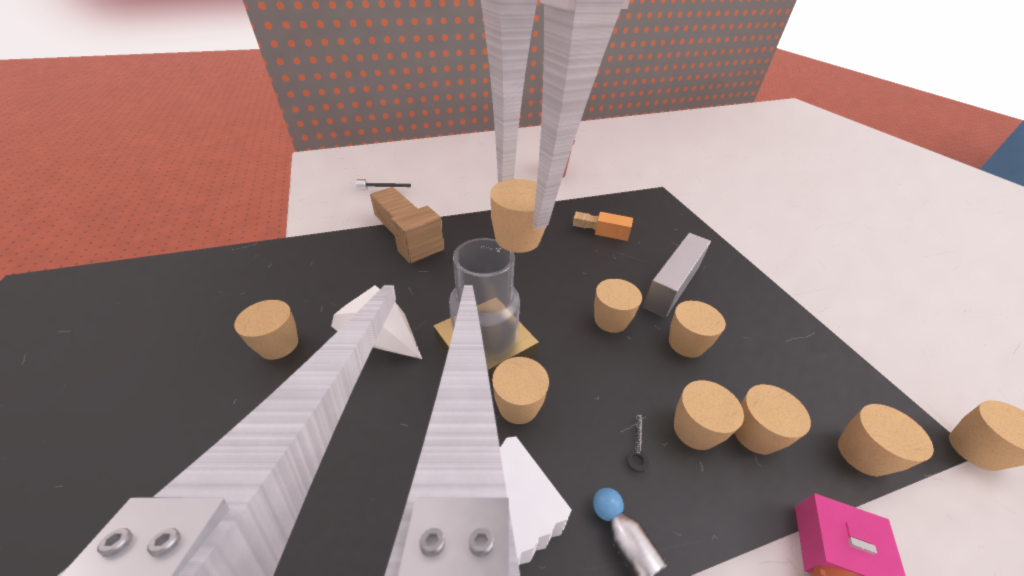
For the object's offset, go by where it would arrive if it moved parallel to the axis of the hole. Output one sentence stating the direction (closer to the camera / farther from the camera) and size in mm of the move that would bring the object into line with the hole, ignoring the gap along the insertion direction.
Move it 2.7 mm closer to the camera.

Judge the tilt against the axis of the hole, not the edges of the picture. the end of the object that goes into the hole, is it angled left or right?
left

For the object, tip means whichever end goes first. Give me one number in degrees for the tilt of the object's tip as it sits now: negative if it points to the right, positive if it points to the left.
+2°

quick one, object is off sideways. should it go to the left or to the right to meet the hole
to the left
